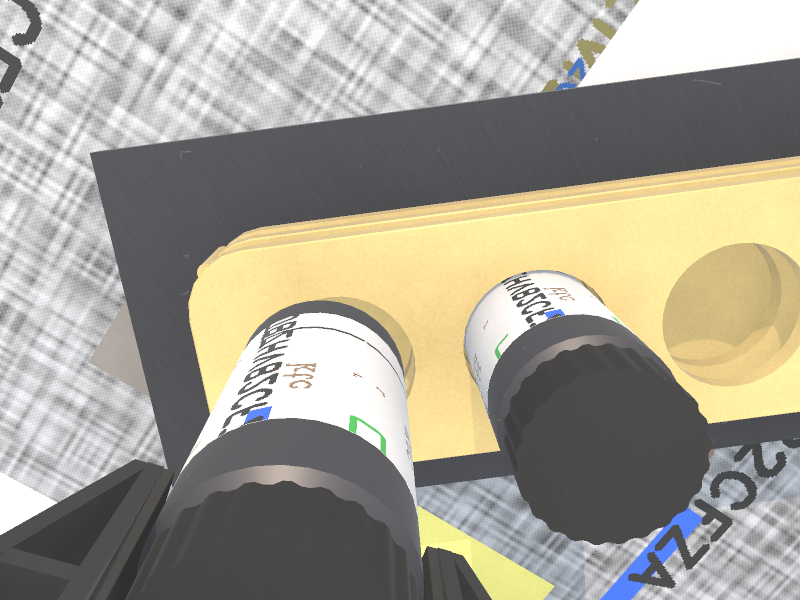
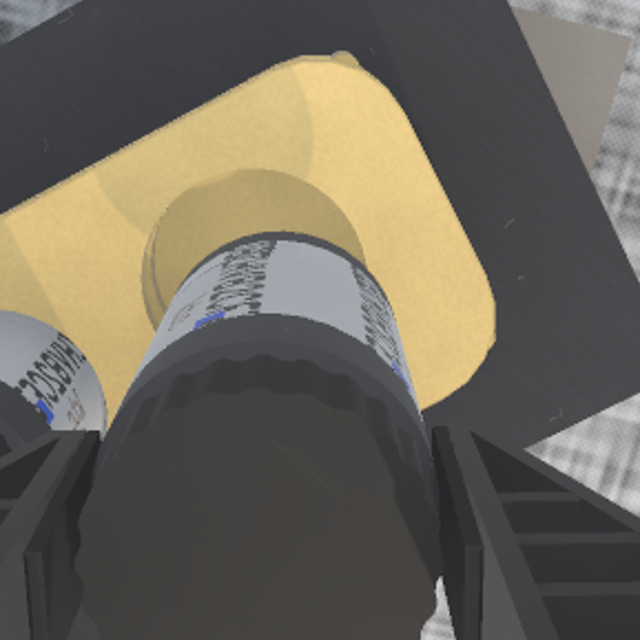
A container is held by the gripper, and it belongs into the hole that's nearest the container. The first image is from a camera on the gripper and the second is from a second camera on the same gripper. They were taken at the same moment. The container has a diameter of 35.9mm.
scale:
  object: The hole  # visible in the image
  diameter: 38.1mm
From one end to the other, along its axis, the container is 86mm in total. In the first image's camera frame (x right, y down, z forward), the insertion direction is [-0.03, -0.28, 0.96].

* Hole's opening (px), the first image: (340, 368)
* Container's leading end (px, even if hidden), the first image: (322, 375)
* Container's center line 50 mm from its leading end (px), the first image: (299, 498)
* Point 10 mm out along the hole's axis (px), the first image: (338, 384)
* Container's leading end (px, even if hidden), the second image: (281, 344)
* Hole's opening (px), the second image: (254, 282)
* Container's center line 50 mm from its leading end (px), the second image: (271, 445)
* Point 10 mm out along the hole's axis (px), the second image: (251, 294)
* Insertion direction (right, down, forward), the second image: [-0.01, -0.28, 0.96]
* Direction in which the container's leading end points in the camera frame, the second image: [-0.01, -0.28, 0.96]
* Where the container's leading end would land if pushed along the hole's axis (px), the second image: (284, 314)
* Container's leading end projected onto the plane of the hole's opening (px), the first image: (329, 342)
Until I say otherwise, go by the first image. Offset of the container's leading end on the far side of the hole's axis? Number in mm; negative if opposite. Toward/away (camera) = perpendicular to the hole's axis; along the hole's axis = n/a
-6
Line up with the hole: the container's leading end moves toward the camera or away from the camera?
Away
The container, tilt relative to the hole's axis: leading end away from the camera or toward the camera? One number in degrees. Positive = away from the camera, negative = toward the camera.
0
